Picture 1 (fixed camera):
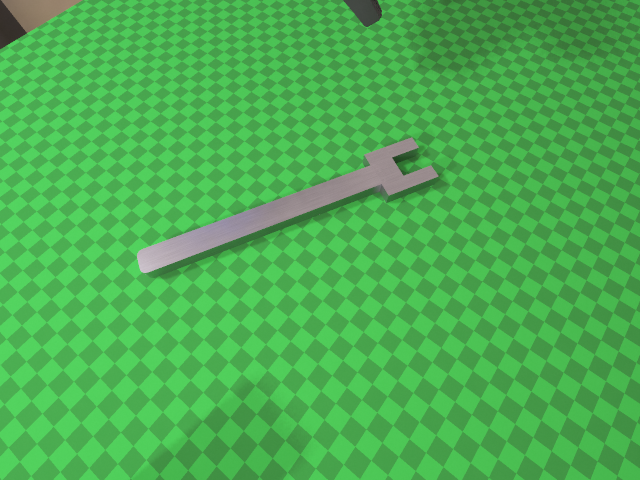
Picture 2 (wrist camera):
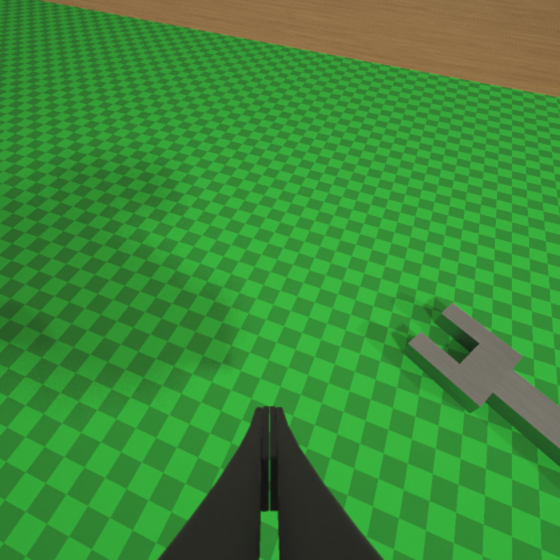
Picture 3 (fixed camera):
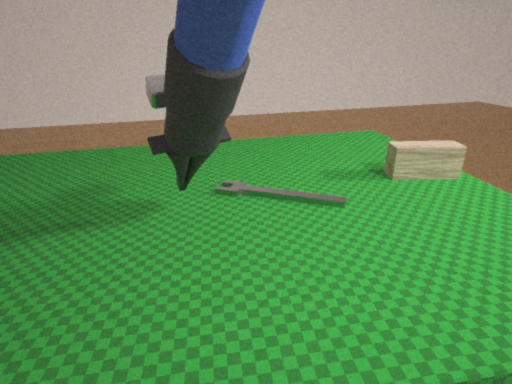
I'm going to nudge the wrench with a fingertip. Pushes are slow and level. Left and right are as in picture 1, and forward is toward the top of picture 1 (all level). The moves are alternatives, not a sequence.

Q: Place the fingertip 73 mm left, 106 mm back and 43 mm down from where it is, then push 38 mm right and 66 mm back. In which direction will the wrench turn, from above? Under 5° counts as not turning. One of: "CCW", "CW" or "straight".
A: CCW

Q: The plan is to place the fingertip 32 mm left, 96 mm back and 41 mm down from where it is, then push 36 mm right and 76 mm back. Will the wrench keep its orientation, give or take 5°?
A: No

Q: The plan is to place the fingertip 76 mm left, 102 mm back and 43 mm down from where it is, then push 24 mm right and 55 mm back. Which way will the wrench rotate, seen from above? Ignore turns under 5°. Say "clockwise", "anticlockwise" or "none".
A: anticlockwise

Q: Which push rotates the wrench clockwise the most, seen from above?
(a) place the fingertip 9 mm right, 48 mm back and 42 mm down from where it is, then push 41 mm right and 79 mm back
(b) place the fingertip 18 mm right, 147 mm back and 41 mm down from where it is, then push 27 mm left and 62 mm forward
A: (a)

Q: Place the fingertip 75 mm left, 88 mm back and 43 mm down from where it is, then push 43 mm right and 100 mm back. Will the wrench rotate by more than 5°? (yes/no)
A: yes

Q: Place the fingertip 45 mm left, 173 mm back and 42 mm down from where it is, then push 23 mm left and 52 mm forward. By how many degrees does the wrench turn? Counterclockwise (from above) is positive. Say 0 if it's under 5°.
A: -23

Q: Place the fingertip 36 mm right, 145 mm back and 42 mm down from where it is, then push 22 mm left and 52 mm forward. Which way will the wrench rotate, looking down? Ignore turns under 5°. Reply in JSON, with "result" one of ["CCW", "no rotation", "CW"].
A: {"result": "CCW"}

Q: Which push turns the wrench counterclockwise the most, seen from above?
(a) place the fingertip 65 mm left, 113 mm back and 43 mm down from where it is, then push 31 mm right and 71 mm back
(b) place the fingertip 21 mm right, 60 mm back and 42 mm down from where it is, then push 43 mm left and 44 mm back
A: (a)

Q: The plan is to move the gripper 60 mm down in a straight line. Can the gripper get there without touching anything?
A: No

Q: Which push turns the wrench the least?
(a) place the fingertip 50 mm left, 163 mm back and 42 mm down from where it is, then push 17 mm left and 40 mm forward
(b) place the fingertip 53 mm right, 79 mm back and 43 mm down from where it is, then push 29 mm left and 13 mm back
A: (b)

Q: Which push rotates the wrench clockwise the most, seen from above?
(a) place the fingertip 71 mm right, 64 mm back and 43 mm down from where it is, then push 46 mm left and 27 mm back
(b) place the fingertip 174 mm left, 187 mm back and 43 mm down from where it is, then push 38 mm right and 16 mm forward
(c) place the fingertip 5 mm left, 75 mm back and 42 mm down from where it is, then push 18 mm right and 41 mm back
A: (c)
